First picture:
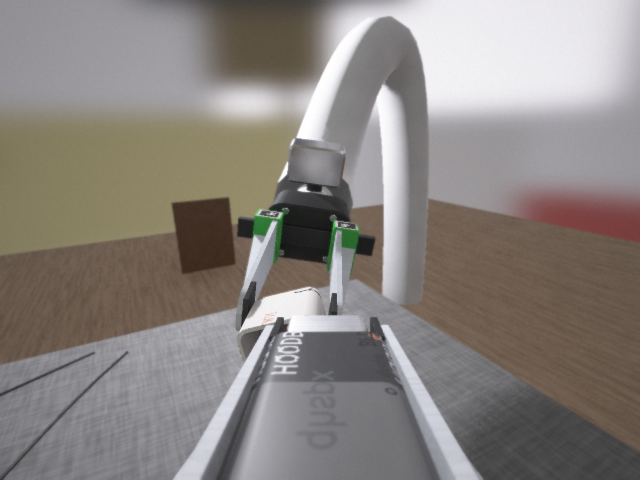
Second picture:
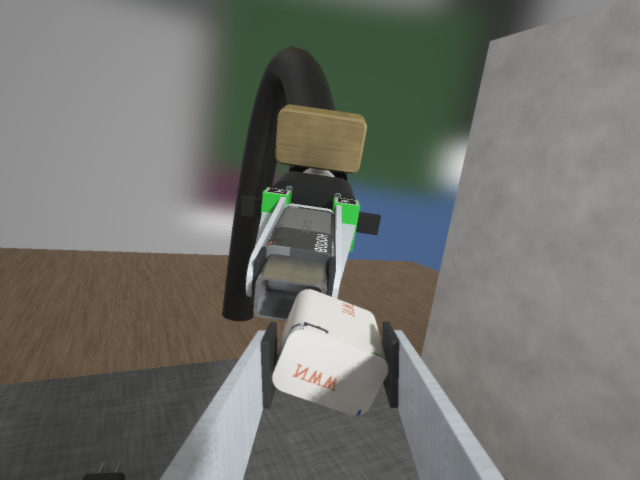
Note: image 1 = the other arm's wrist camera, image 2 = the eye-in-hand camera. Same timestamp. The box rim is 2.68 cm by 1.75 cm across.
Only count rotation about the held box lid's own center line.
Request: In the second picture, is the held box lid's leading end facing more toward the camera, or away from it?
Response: Away
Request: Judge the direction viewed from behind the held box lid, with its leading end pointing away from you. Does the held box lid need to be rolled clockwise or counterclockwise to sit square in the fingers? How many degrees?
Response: 23 degrees counterclockwise
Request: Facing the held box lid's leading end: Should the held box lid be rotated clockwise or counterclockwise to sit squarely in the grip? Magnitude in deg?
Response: 23 degrees clockwise
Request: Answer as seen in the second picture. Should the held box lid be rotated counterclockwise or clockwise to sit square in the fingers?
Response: Counterclockwise
